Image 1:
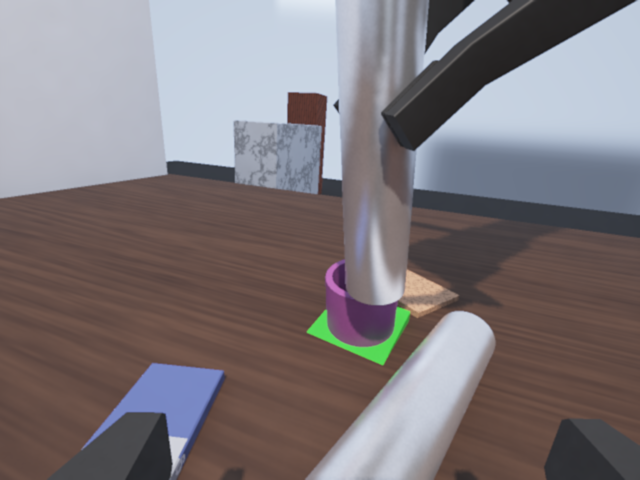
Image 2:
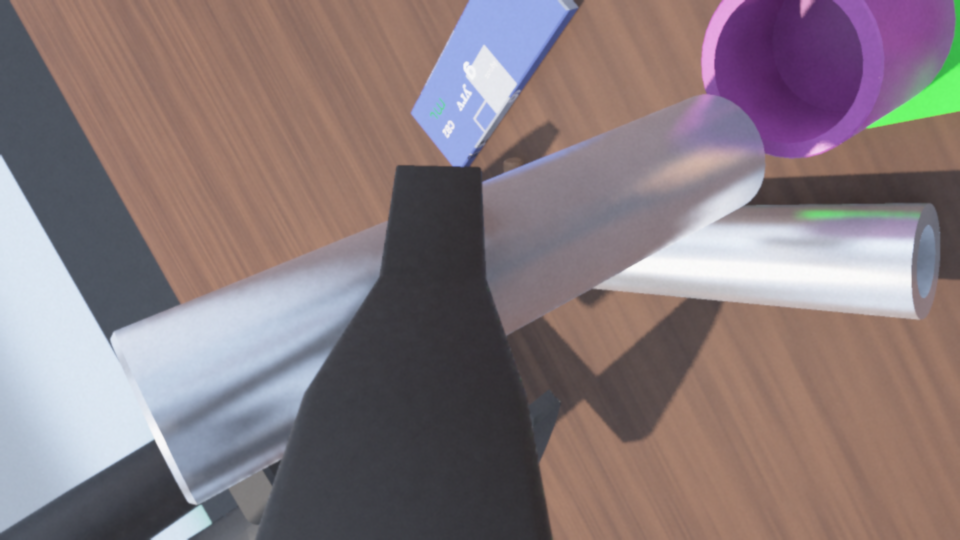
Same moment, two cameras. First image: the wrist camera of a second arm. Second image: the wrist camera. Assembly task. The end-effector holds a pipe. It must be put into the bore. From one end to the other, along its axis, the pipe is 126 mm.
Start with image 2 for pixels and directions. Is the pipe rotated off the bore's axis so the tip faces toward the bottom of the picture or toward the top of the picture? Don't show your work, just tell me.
down

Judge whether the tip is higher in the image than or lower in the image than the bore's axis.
lower

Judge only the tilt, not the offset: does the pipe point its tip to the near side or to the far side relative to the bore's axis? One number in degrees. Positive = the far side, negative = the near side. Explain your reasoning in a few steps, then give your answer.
Tip at [711, 154]
50 mm back along its center line: [547, 232]
If it were straight, that would be at [556, 237]
The difference has a component of 6.0 px to the far side
At about 3.05 px/mm, that's 6.0 / 3.05 = 2.0 mm
Its tail end leans asin(2.0 / 50) = 2° that way, so its tip points to the near side
=> -2

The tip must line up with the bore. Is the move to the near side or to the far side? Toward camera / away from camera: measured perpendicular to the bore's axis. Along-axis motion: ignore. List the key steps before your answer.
Image 2: tip at [711, 154], bore at [781, 68]
Image 1: tip at [375, 285], bore at [362, 276]
Let g be the gap along the axis, d the offset away from image 2's camera, and s the offset downward in image 2
s ≈ 9.9 mm
In image 2 it looks 20.0 mm out along the axis: 0.53 g + 0.85 d - 0.05 s = 20.0
In image 1 it looks -3.9 mm out along the axis: 0.82 g - 0.56 d - 0.11 s = -3.9
Solving: g = 9.1 mm, d = 18.4 mm
=> near side
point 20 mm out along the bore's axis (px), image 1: [363, 244]
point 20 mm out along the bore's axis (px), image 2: [726, 94]
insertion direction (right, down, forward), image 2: [0.77, -0.41, 0.49]
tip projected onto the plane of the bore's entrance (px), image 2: [734, 142]
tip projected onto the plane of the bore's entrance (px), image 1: [374, 300]

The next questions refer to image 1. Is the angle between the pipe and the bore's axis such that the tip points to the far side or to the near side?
far side

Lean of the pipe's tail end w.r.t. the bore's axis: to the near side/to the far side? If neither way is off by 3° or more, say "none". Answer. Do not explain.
none
